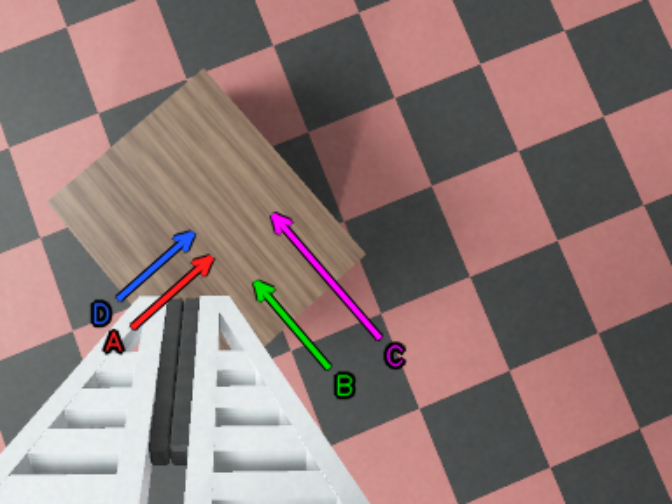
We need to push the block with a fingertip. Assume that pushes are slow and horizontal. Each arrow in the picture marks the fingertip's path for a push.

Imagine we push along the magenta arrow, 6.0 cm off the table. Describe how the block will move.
It slides, and turns counterclockwise by about 15° (seen from above).
